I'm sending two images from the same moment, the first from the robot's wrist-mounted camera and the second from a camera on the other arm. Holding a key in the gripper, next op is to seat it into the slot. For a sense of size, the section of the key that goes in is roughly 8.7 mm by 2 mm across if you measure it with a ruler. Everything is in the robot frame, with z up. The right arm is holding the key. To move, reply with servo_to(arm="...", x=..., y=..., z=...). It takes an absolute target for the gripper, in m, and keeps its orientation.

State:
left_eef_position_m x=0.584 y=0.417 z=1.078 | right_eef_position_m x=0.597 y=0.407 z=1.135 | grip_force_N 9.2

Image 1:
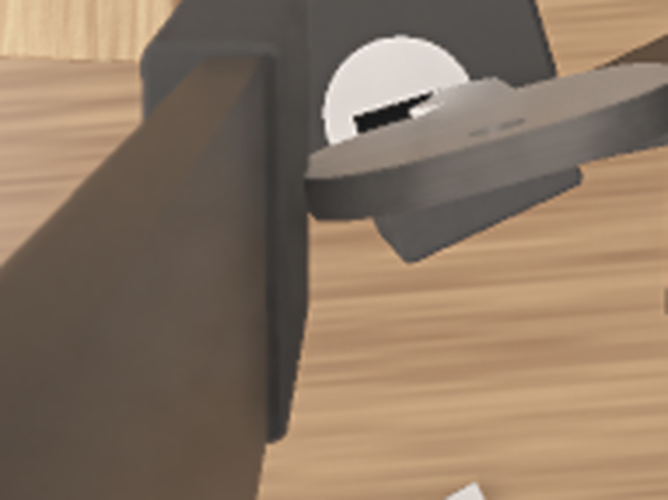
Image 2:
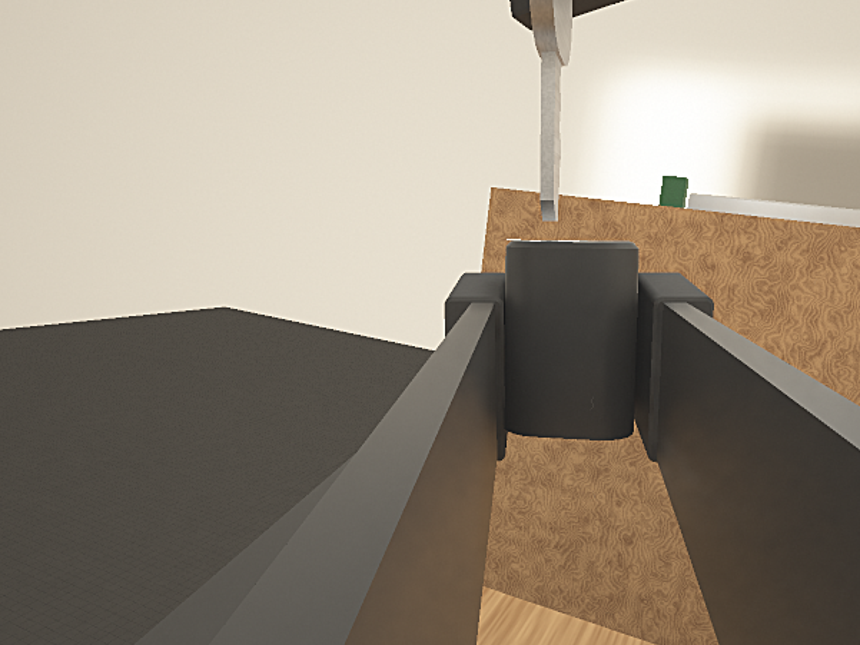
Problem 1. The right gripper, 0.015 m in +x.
servo_to(arm="right", x=0.612, y=0.407, z=1.135)
